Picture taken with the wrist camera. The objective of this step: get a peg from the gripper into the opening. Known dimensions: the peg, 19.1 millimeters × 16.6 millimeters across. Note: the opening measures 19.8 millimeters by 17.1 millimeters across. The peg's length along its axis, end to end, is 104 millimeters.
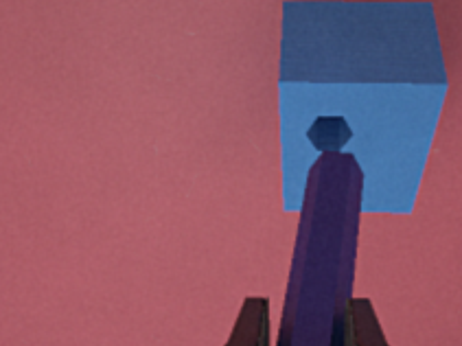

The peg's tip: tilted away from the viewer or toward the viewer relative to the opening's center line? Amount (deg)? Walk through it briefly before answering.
Tip at [336, 171]
50 mm back along its center line: [319, 287]
If it were straight, that would be at [339, 295]
The difference has a component of 7.0 px toward the viewer
At about 1.88 px/mm, that's 7.0 / 1.88 = 3.7 mm
Its tail end leans asin(3.7 / 50) = 4° that way, so its tip points away from the viewer
=> away, 4°
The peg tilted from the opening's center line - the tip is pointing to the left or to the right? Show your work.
Tip at [336, 171]
50 mm back along its center line: [319, 287]
If it were straight, that would be at [339, 295]
The difference has a component of 19.6 px to the left
At about 3.46 px/mm, that's 19.6 / 3.46 = 5.7 mm
Its tail end leans asin(5.7 / 50) = 7° that way, so its tip points to the right
=> right
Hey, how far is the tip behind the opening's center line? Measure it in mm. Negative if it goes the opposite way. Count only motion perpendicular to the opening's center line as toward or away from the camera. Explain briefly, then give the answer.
Tip at [336, 171], opening at [329, 134]
Gap along the axis ≈ 38.0 mm
Pushed straight in, it lands at [334, 99]
Its miss has a component of 34.7 px toward the viewer
Scale that way ≈ 2.17 px/mm
Offset = 34.7 / 2.17 = 16.0 mm
=> -16.0
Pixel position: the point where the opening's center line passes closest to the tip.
[330, 204]
